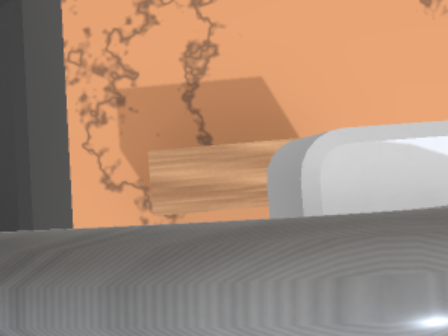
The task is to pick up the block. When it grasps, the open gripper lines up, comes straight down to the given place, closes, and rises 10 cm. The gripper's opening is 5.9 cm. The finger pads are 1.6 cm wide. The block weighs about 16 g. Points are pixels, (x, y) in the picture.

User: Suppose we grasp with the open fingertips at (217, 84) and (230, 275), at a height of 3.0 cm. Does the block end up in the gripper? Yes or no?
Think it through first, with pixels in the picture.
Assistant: Way in: clear.
Between the pads: nothing. They close 0.5 cm short of it.
Answer: No
